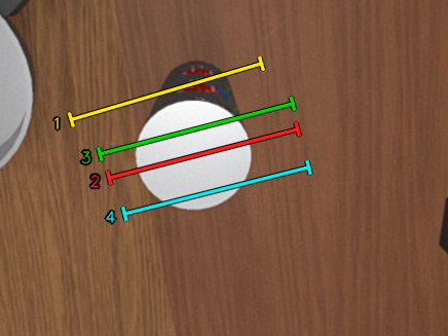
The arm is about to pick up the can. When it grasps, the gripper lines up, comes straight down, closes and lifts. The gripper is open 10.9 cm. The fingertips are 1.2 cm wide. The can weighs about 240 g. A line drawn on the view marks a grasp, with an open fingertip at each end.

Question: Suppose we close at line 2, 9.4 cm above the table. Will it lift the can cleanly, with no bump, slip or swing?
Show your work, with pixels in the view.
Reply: Open fingertips: (109, 177) and (297, 129)
Way in: clear.
The fingers overlap it by 4.0 cm from their tips.
Width at the pads: 4.9 cm
Once gripped, the pads press on it about 15° from head-on.
Weight: about 240 g
Center of mass: (195, 118), 1.4 cm horizontally from the middle of where it's gripped
The pads can hold that.
Answer: Yes.
